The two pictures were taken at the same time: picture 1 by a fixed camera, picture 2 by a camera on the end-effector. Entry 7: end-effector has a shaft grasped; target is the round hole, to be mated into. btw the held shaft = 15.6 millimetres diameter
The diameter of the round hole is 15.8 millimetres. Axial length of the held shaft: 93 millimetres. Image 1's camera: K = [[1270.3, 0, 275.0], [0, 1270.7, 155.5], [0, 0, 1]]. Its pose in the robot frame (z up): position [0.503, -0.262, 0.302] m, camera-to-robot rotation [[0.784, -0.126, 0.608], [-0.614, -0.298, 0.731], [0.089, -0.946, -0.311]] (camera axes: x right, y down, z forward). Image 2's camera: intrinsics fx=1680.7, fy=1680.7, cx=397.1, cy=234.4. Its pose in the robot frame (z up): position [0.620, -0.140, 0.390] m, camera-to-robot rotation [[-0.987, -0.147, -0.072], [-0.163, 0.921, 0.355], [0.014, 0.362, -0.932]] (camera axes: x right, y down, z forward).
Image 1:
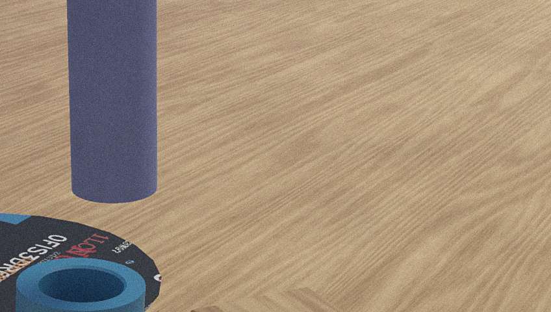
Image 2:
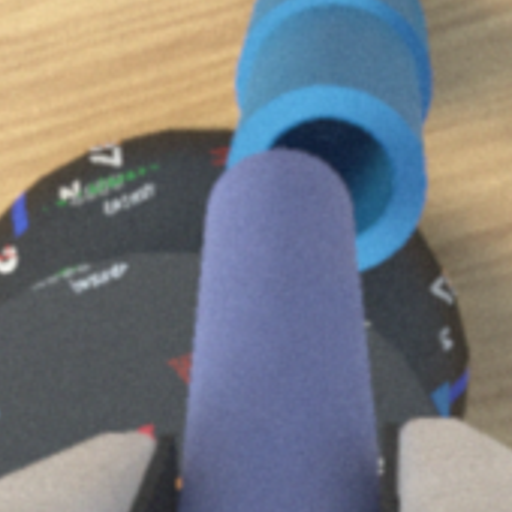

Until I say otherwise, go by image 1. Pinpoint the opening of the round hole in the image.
(81, 283)
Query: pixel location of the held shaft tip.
(114, 188)
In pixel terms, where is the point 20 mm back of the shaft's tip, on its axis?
(113, 82)
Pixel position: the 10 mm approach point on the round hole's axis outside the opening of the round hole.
(83, 233)
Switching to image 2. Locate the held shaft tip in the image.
(280, 217)
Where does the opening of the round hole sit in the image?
(326, 182)
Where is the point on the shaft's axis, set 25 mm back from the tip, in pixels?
(280, 320)
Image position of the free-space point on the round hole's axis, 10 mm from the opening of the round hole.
(324, 212)
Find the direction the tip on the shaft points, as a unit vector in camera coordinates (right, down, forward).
[-0.07, -0.39, 0.92]
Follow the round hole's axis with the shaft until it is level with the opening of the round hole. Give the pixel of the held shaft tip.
(288, 161)
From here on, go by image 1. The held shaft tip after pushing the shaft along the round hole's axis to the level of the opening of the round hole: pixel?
(109, 282)
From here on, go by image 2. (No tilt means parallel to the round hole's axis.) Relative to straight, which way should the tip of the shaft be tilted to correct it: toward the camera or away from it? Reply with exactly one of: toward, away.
away
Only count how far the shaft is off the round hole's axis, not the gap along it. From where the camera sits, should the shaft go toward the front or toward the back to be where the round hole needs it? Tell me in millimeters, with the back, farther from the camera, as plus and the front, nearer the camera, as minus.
+2.1 mm
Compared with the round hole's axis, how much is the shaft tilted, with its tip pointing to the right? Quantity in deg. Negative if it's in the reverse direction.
-3
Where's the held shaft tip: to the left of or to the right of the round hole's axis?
Left
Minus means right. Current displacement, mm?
4.8 mm
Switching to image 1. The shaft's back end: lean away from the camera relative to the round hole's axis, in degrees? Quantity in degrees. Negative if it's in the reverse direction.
0
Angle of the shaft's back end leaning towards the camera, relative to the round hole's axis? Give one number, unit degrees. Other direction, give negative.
0
